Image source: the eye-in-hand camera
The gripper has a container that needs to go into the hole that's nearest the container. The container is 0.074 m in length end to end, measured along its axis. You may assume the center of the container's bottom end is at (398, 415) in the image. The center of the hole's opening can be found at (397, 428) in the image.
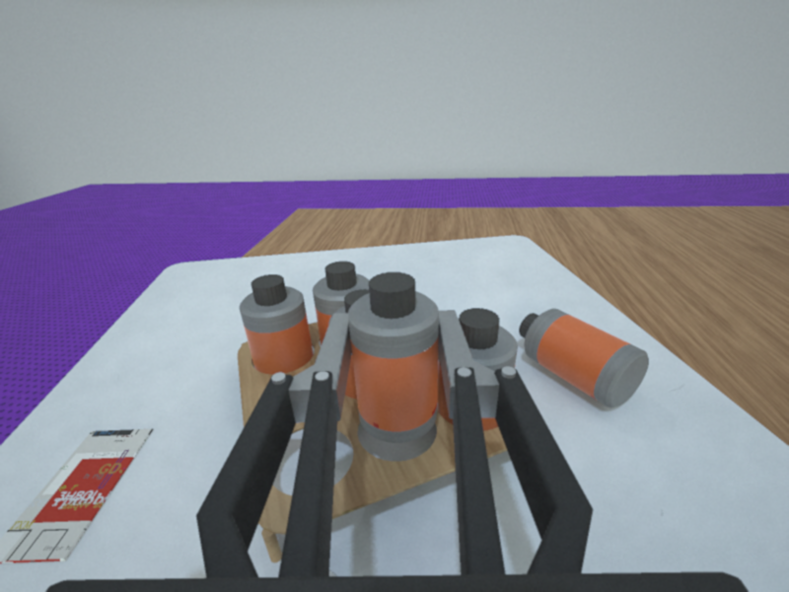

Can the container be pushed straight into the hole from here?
Yes. It's lined up and straight, so slide it straight in.

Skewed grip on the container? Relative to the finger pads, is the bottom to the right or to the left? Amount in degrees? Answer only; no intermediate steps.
0 deg
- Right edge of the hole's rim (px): (436, 426)
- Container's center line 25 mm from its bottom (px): (396, 376)
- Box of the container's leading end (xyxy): [363, 391, 432, 442]

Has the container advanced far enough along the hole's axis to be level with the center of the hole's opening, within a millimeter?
No
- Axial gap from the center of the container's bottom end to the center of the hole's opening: 9.4 mm
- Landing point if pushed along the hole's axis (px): (398, 428)
